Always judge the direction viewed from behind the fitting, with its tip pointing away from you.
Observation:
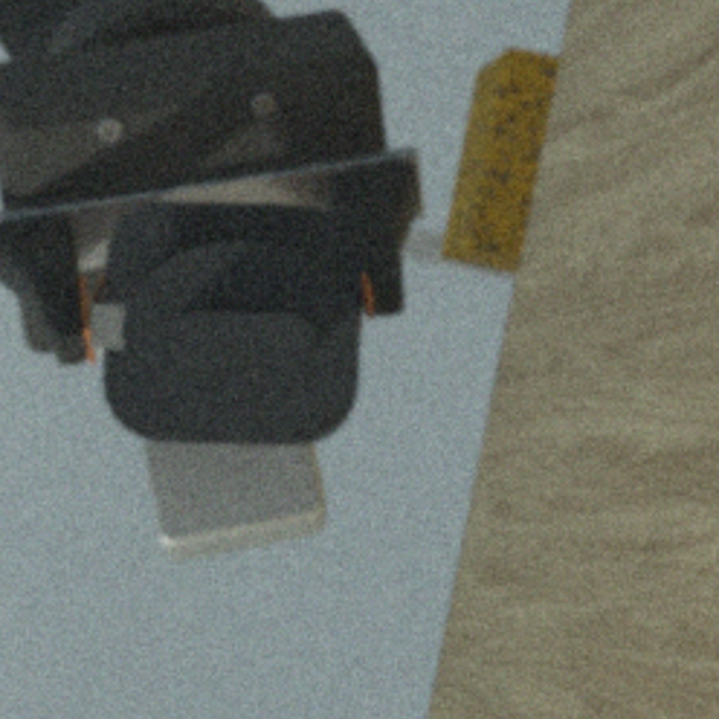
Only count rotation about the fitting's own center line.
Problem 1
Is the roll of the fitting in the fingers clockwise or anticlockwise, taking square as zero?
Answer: anticlockwise
